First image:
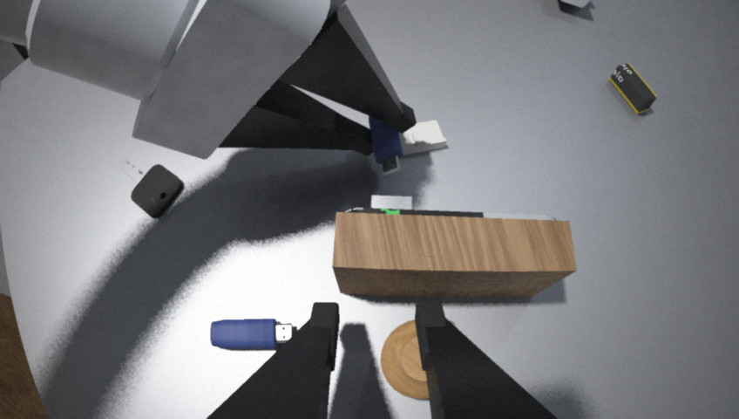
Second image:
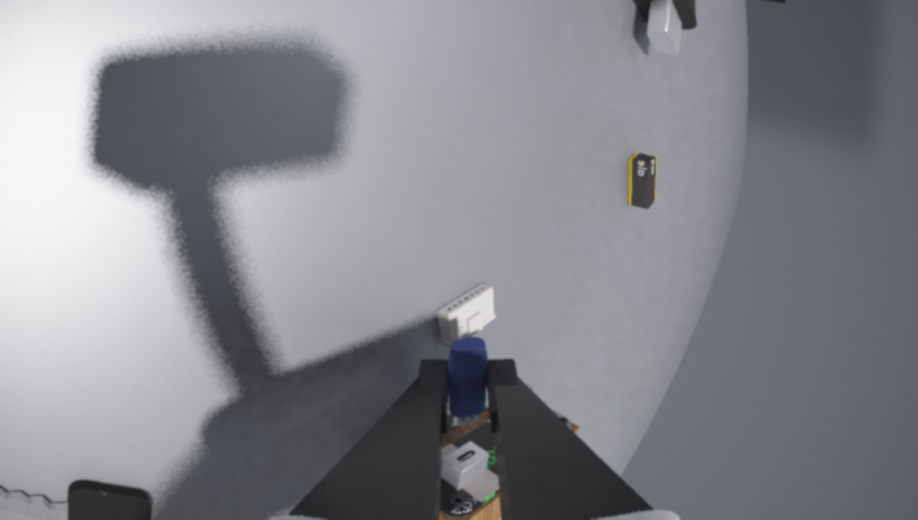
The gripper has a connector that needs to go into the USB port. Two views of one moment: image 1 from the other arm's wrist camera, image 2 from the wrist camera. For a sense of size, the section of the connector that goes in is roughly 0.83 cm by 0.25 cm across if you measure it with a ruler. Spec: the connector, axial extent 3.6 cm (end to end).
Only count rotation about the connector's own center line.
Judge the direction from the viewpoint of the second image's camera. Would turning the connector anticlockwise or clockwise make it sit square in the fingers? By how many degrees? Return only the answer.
16° clockwise

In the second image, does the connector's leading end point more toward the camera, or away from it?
away

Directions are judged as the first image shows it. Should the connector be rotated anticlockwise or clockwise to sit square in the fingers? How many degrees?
16° anticlockwise

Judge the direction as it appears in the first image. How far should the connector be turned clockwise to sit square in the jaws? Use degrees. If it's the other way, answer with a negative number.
-16
